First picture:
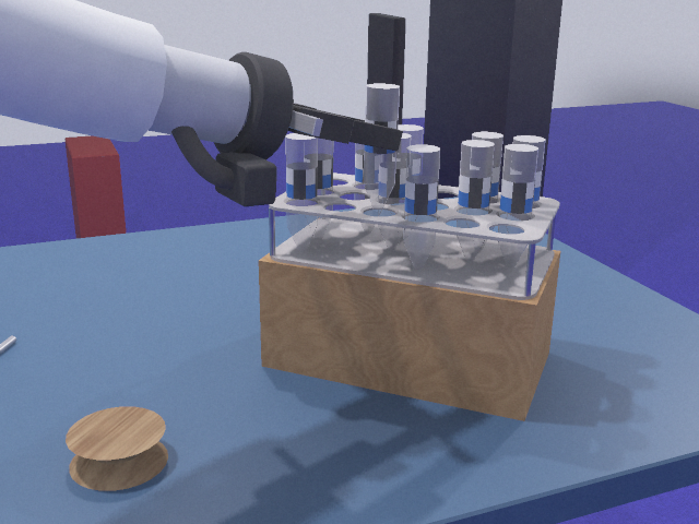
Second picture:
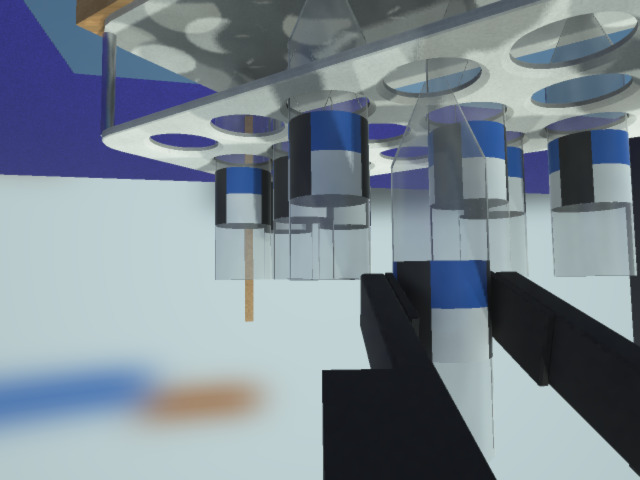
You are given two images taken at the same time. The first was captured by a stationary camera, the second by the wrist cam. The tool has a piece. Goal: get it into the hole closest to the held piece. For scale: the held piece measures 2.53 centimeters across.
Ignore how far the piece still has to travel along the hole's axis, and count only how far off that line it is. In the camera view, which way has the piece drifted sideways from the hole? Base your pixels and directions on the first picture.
To the left
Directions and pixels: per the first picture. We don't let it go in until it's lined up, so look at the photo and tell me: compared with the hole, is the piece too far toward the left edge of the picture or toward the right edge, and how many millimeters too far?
Toward the left edge, 1.4 mm
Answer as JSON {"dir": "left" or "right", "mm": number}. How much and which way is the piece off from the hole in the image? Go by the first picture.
{"dir": "left", "mm": 1.4}
